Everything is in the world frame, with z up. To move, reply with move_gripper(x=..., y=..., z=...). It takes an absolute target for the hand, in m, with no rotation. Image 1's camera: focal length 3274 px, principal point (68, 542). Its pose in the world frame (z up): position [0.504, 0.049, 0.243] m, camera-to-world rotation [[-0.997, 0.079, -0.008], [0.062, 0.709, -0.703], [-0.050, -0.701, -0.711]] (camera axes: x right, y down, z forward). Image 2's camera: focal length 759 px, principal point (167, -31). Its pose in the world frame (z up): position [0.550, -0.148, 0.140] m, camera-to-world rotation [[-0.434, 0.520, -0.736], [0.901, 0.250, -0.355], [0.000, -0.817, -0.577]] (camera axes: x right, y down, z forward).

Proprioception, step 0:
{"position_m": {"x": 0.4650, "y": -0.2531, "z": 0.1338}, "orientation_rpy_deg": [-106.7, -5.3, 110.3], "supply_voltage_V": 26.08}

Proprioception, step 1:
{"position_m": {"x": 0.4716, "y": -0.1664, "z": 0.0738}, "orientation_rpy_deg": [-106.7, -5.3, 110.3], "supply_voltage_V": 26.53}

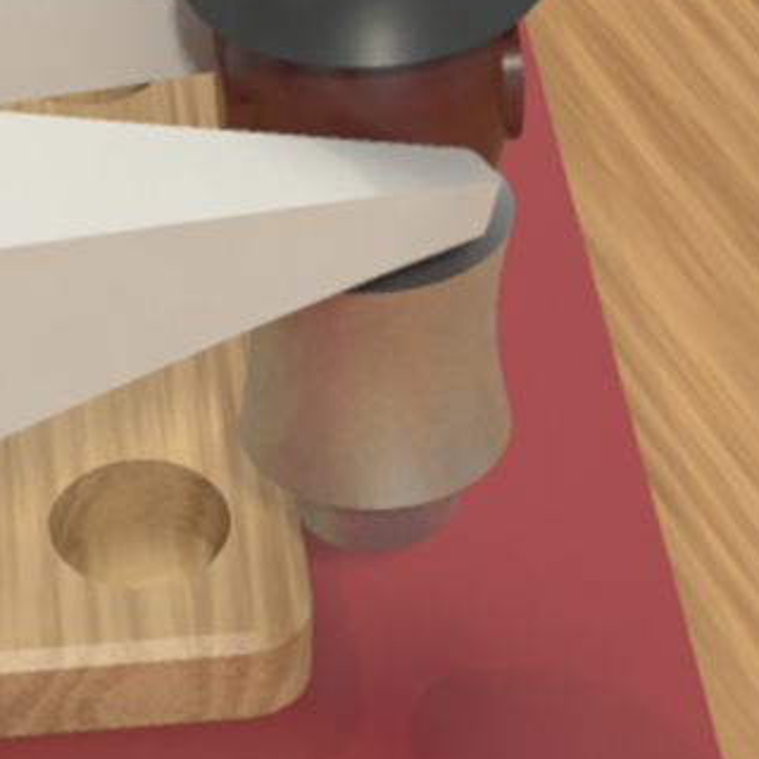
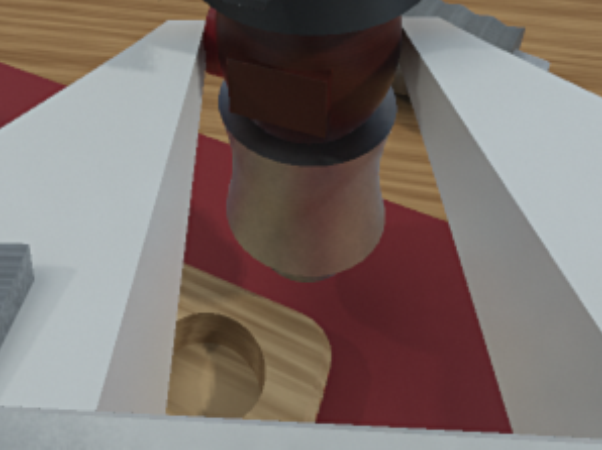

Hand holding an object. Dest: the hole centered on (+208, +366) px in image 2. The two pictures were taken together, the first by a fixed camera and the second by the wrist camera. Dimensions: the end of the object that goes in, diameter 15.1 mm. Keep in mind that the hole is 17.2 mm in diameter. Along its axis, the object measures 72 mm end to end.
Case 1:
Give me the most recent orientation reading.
[-106.7, -5.3, 110.3]
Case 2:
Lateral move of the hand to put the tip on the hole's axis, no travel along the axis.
move_gripper(x=0.4928, y=-0.1738, z=0.0738)
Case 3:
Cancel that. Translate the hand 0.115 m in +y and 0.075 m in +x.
move_gripper(x=0.5466, y=-0.0514, z=0.0738)
